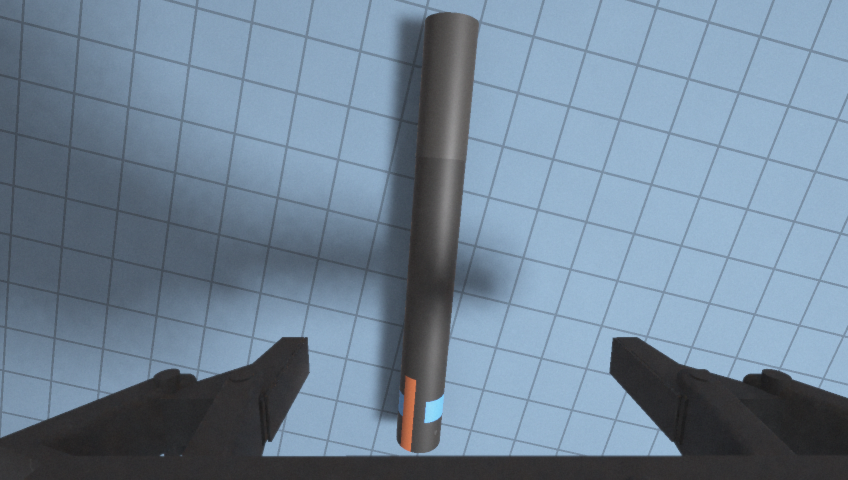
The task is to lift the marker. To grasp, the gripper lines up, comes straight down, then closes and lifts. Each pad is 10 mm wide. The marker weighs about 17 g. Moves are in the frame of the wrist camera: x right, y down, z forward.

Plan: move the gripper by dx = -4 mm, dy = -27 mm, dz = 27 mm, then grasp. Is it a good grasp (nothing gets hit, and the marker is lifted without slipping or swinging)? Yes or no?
Yes
